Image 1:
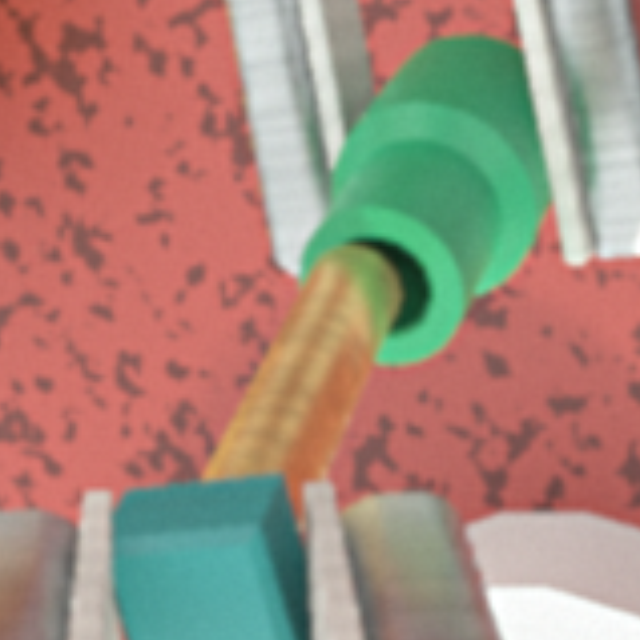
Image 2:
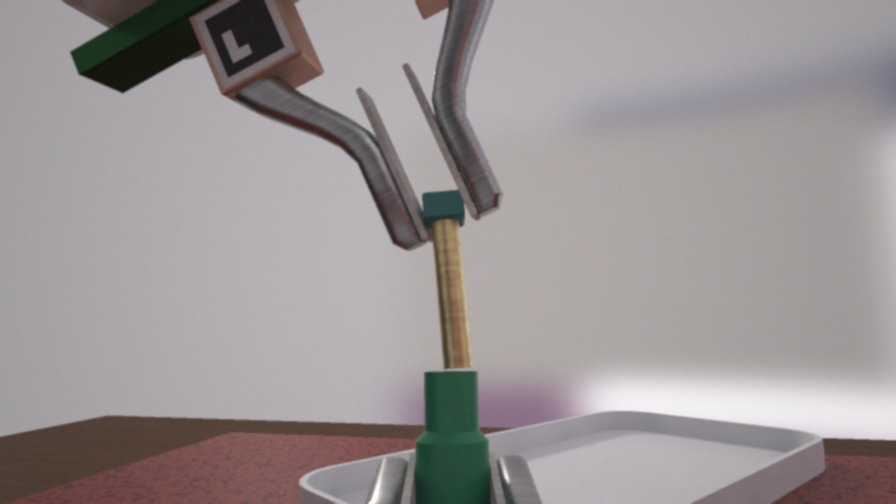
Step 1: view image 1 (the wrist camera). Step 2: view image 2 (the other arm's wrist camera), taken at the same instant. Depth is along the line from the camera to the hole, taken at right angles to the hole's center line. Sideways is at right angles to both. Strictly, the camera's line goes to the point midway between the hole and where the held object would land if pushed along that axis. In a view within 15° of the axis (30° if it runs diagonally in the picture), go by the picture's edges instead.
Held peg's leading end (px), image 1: (354, 288)
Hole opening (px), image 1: (379, 286)
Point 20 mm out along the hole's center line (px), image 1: (257, 485)
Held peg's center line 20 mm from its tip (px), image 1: (259, 488)
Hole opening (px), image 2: (450, 371)
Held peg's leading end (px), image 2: (458, 367)
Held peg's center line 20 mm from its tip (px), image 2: (447, 251)
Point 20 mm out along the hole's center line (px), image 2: (448, 254)
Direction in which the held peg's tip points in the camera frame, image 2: [0.09, 0.97, -0.23]
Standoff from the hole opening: 0.6 mm
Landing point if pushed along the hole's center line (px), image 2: (458, 371)
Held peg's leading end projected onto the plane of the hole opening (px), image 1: (357, 284)
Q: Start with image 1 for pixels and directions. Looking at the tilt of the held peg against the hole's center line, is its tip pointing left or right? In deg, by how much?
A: 3 degrees left
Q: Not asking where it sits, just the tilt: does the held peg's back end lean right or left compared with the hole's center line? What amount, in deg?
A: 3 degrees right
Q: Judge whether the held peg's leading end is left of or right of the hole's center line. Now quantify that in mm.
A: 1.0 mm left
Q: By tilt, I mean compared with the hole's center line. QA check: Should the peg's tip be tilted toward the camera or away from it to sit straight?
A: The tip should be tilted 3° toward the camera.
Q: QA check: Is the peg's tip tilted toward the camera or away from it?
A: The tip is tilted 3° away from the camera.
